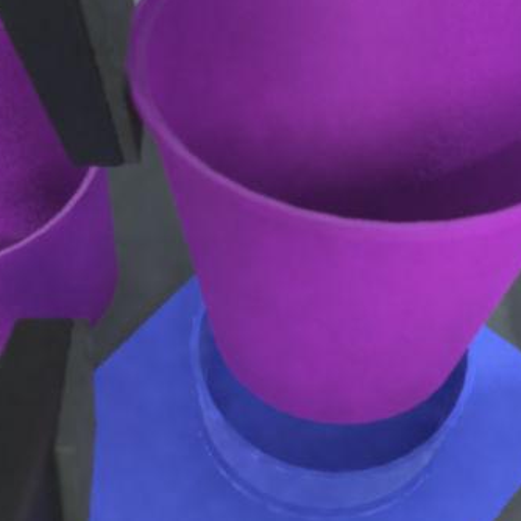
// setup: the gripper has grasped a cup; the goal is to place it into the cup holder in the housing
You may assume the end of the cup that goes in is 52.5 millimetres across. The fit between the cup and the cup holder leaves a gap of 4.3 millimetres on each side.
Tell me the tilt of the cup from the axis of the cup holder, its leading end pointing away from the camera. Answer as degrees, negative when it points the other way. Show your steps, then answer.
If it were straight, the cup would be seen about 28° from end-on
It's seen about 38° from end-on
Its back end leans 38 - 28 = 10° further from the camera, so its leading end points nearer to the camera
=> -10
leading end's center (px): [337, 314]
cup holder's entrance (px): [333, 342]
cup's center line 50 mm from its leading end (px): [368, 114]
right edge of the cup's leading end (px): [463, 335]
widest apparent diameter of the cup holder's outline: 270 px
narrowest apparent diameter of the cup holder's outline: 243 px
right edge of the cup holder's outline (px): [467, 366]
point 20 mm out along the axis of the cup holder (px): [341, 299]
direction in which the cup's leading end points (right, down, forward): [-0.01, 0.51, 0.86]
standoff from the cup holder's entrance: 13.7 mm
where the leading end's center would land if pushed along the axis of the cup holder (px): [332, 342]
